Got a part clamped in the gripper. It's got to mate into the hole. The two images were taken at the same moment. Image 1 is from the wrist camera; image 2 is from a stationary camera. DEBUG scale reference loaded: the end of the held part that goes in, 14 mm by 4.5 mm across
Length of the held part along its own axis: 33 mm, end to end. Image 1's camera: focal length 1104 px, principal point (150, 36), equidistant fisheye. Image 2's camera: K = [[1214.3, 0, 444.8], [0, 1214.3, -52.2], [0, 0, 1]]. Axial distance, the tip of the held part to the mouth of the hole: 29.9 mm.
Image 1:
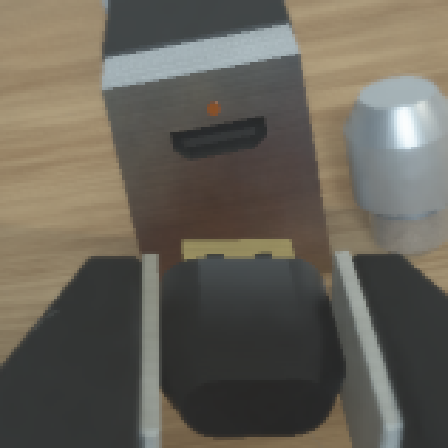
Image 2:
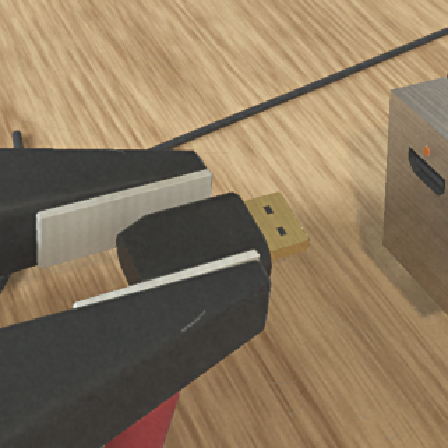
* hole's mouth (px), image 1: (219, 139)
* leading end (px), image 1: (236, 254)
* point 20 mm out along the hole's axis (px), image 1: (228, 199)
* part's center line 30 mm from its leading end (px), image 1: (255, 393)
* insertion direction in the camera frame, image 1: [0.00, -0.33, 0.94]
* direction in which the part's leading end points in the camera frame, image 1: [0.00, -0.33, 0.94]
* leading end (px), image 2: (293, 223)
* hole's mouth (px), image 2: (426, 173)
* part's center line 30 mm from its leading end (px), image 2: (144, 266)
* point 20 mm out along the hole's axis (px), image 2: (339, 197)
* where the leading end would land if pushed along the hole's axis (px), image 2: (425, 185)
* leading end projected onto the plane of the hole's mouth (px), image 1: (222, 156)
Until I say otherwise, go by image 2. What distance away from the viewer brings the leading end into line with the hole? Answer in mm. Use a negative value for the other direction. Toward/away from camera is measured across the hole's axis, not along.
-2
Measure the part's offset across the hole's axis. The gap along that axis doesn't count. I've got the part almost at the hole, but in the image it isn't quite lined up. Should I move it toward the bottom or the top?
top
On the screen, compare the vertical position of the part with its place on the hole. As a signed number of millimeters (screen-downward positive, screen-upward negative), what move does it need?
-2 mm
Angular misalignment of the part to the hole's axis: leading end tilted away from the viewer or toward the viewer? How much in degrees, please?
0.0°
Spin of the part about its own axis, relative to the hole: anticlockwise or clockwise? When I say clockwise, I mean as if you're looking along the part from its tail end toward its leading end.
clockwise
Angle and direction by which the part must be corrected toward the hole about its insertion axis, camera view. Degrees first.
11.3° counterclockwise
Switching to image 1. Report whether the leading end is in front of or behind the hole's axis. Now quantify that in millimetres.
behind, 3 mm
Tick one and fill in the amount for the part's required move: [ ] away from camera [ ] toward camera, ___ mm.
Toward camera, 3 mm
